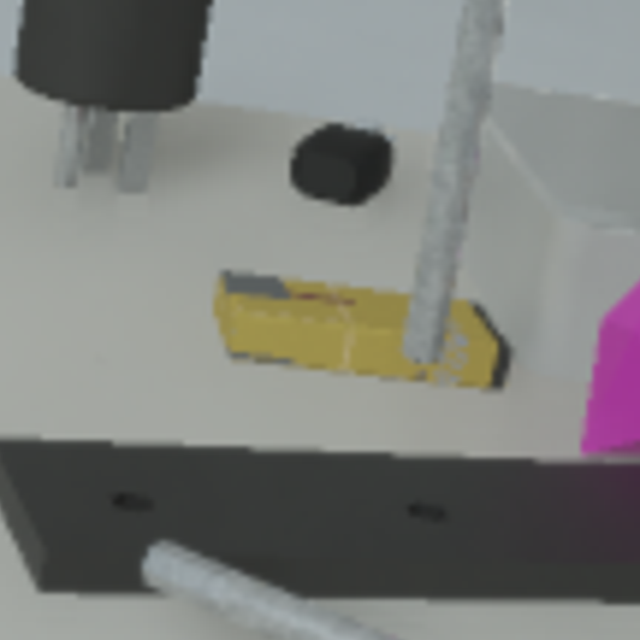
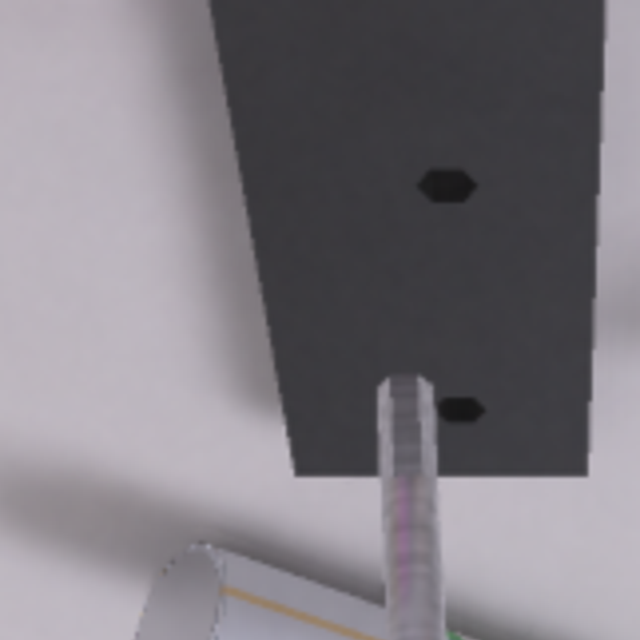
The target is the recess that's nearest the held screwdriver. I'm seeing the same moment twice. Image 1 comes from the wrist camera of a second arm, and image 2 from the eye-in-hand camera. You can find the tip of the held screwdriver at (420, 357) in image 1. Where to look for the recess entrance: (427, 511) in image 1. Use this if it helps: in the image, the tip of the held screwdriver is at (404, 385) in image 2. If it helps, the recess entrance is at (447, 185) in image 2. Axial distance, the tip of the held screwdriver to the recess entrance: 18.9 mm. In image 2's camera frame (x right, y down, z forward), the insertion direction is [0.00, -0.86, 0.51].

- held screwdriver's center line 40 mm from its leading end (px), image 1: (479, 39)
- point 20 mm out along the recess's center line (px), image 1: (460, 361)
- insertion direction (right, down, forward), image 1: [-0.16, 0.93, 0.32]
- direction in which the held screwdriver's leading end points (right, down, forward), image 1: [-0.13, 0.91, 0.40]
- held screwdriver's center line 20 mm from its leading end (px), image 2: (414, 594)
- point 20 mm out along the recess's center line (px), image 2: (442, 372)
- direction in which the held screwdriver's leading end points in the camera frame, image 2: [-0.07, -0.89, 0.45]
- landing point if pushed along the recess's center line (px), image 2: (411, 210)
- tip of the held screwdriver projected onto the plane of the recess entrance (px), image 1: (390, 499)
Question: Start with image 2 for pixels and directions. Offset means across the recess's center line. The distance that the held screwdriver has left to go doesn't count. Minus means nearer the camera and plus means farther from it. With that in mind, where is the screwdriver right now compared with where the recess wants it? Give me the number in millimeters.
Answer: +3.8 mm
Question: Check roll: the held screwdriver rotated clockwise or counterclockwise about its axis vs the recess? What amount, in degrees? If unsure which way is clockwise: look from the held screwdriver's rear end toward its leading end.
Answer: Hard to tell from this view: somewhere between 22° clockwise and 6° counterclockwise. A closer look or another angle would help.
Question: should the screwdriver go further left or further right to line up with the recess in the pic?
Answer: further right
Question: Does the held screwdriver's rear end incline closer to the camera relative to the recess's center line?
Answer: no
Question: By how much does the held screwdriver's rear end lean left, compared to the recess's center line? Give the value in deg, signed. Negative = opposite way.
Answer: -4
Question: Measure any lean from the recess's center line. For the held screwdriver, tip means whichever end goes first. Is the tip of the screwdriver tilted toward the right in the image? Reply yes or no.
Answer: no
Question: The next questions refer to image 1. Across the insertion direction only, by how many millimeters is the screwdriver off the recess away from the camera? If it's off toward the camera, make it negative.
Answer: +1.5 mm
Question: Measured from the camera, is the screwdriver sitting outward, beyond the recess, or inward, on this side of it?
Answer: Outward
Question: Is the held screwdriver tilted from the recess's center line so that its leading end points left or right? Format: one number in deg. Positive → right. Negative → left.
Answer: 1
